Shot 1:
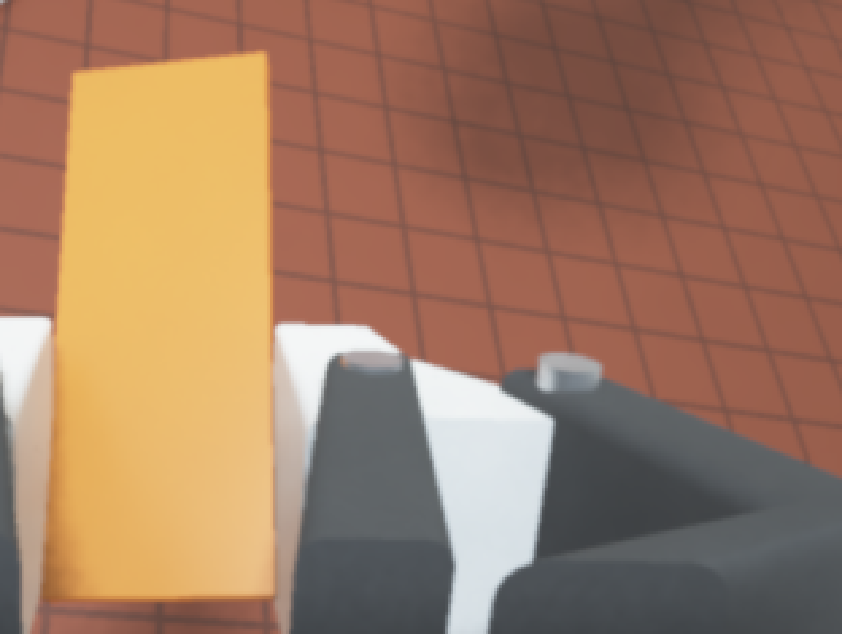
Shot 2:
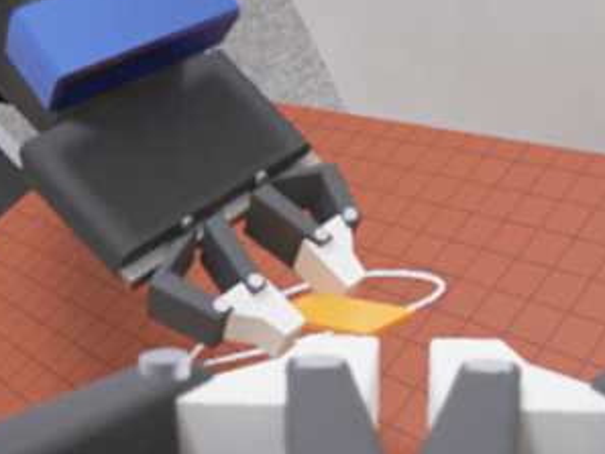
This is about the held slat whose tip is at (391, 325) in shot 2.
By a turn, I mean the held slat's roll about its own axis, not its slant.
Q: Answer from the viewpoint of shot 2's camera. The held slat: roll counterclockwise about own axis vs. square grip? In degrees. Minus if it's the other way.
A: -13
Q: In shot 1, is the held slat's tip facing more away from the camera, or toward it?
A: Away
